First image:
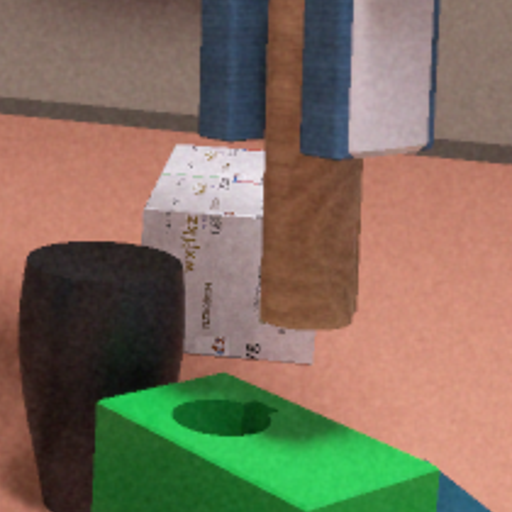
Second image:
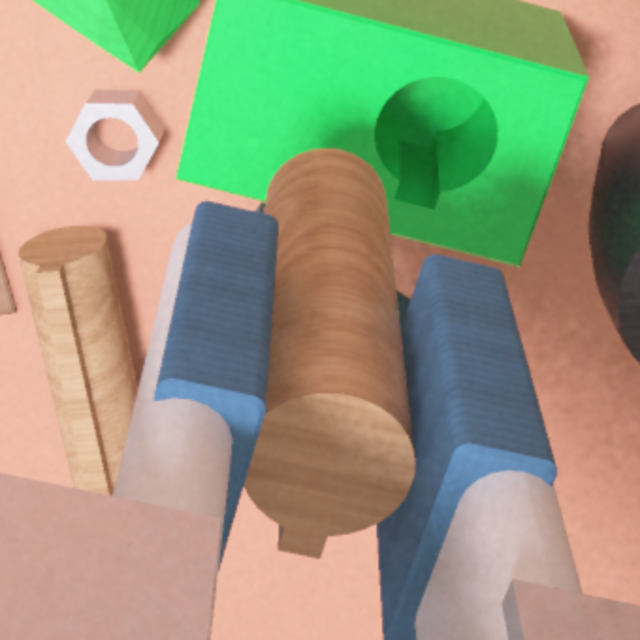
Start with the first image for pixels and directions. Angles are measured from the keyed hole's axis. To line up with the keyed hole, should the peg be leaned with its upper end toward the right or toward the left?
Its upper end should be leaned toward the right.
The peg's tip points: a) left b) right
b
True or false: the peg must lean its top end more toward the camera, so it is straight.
True
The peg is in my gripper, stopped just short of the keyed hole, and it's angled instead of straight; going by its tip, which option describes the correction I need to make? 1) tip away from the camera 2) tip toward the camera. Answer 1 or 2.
1
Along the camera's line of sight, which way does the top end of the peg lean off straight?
Away from the camera
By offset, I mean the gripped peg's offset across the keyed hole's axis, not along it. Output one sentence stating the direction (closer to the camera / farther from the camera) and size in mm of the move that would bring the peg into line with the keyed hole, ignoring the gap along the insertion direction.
Move it 7.3 mm farther from the camera.
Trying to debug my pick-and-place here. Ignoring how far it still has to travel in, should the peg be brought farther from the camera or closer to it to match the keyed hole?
Farther
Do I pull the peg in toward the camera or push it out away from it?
Push it out away from the camera, 7.3 mm.
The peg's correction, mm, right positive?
-15.4 mm
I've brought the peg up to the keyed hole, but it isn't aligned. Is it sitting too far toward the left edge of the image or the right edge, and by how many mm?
The right edge, 15.4 mm
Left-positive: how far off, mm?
-15.4 mm
